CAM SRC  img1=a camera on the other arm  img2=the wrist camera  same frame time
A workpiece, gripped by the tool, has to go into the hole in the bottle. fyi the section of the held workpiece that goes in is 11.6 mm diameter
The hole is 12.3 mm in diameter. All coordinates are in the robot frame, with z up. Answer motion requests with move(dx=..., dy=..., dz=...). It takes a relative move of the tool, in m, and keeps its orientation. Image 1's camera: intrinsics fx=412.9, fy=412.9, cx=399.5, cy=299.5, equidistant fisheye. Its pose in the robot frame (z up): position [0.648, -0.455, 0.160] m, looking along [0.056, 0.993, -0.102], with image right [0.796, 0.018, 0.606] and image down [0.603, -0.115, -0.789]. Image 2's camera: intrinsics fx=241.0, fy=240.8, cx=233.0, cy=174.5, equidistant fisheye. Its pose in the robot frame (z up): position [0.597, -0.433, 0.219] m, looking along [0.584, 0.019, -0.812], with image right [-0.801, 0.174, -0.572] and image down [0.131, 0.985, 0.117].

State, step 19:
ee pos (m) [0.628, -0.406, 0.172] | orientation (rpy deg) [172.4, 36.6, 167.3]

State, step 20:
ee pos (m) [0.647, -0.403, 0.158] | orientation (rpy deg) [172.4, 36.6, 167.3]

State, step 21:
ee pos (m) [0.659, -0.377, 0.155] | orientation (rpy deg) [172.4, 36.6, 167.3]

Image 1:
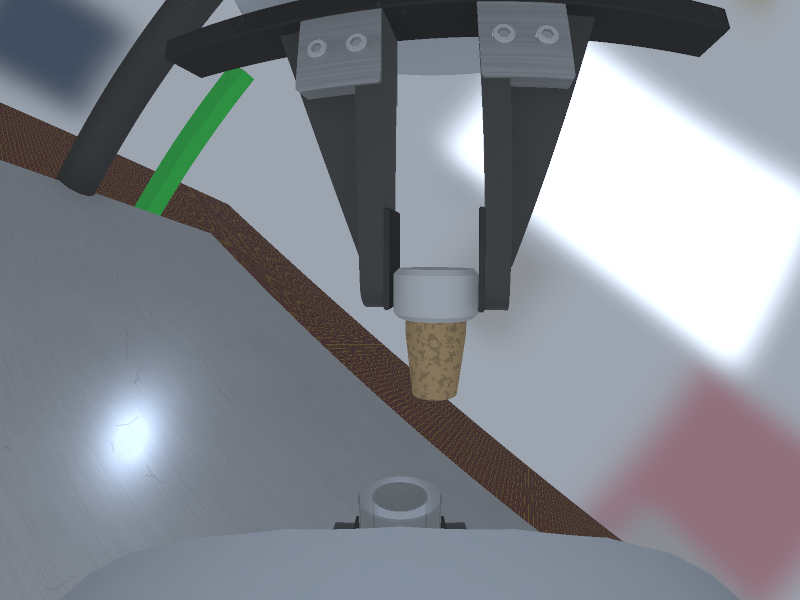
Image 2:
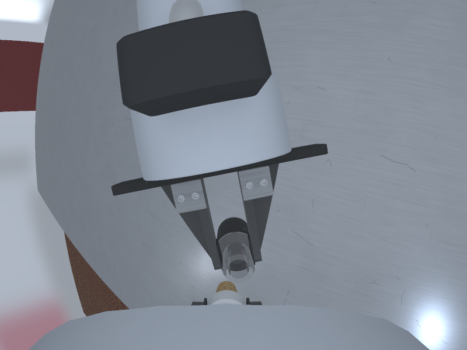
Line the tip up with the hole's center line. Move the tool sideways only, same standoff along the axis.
move(dx=-0.006, dy=0.002, dz=-0.004)
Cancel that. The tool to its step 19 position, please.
move(dx=-0.031, dy=-0.029, dz=0.017)
